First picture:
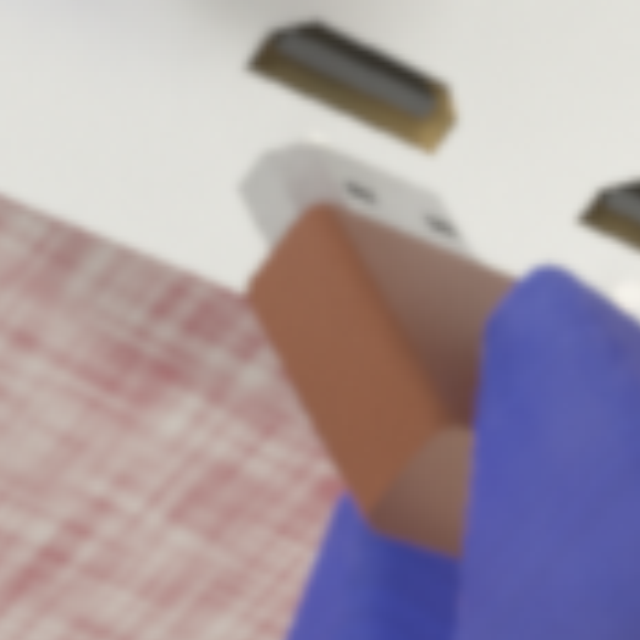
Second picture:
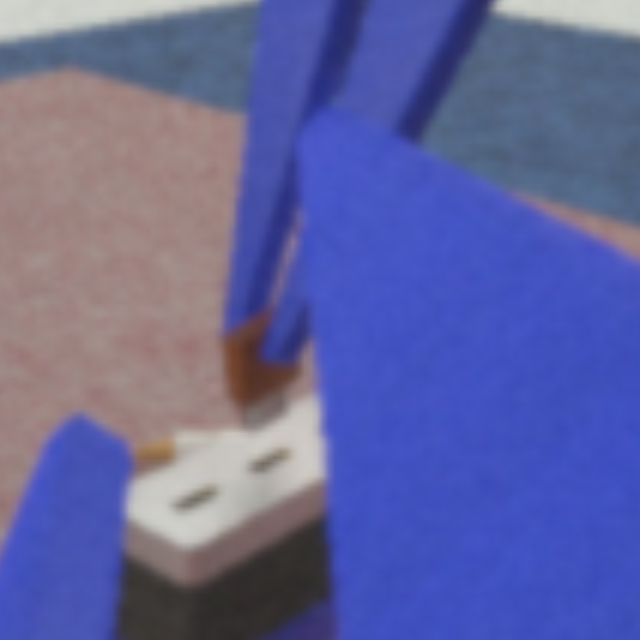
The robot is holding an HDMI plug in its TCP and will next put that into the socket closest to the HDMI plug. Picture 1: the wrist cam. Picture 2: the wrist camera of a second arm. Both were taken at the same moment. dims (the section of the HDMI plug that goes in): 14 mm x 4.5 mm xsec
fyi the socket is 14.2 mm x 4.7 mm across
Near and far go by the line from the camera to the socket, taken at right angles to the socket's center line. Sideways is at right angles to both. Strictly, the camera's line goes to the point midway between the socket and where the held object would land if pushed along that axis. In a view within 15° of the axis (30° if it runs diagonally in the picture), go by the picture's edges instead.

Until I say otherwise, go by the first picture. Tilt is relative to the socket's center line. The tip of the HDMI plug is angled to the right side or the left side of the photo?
It is angled to the left side.
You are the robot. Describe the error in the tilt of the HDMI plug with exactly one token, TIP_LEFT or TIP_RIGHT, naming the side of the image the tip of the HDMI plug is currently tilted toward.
TIP_LEFT
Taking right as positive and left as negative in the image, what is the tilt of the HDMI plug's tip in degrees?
-3°
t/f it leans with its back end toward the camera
false
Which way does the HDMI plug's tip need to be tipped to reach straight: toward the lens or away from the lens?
Away from the lens, by 7°.
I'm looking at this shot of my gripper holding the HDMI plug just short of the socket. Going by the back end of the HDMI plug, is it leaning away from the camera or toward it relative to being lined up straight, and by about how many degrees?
Away from the camera, 7°
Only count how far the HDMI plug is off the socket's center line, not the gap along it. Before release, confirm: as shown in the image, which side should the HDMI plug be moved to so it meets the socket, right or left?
Right
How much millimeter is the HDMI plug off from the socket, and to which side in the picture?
3.4 mm to the left
